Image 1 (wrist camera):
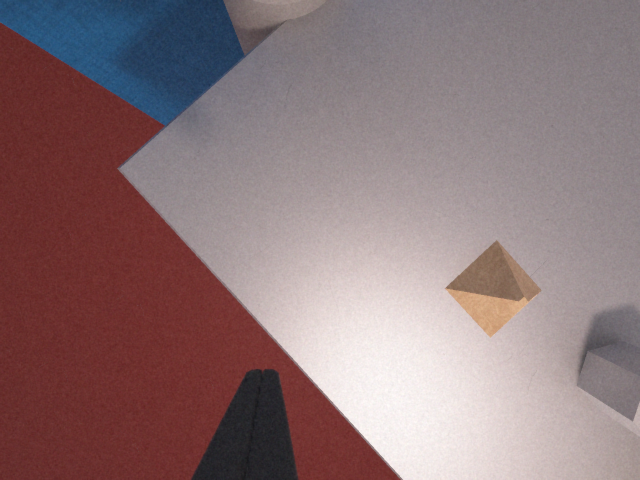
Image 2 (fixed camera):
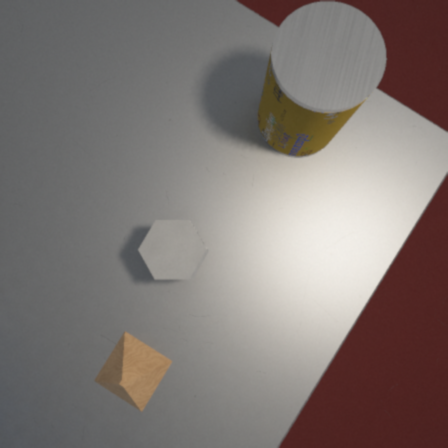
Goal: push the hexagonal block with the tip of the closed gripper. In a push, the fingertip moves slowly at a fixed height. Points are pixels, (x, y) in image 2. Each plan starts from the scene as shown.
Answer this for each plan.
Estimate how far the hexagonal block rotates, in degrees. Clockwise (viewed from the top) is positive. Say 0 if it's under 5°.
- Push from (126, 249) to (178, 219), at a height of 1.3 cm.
61
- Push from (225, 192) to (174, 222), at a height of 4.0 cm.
-15
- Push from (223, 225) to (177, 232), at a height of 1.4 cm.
-22
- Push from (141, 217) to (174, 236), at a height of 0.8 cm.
37
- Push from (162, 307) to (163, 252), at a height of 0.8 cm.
19
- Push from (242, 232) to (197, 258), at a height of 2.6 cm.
12
